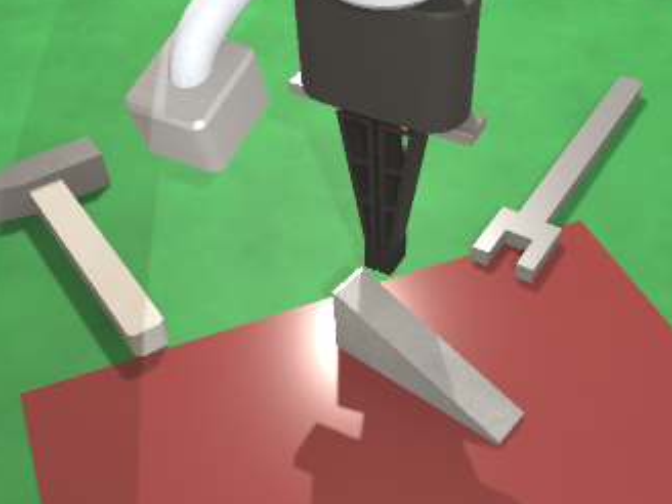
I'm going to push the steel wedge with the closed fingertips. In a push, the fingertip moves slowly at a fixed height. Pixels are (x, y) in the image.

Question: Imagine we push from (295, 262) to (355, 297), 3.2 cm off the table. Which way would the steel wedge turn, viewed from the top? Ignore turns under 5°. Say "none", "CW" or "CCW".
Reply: none
